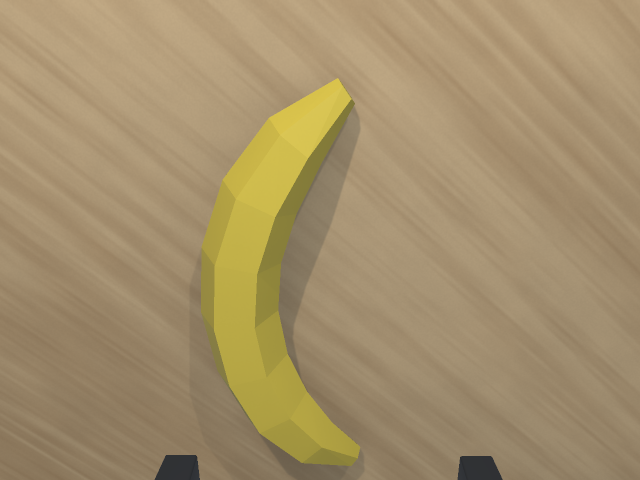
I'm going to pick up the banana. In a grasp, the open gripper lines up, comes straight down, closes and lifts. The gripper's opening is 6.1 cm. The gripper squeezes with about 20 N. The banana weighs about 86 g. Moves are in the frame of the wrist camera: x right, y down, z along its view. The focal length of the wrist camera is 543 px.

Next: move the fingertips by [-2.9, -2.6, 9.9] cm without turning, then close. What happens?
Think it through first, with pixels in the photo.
Open fingertips: [182, 312] and [328, 312]
Their height above the table: 0.7 cm
Way in: clear.
The fingers overlap it by 2.0 cm from their tips.
Width at the pads: 3.2 cm
Once gripped, the pads press on it about 5° from head-on.
Weight: about 86 g
Center of mass: [266, 309], 1.1 cm horizontally from the middle of where it's gripped
The pads can hold that.
Answer: It's held firmly, and lifts cleanly.
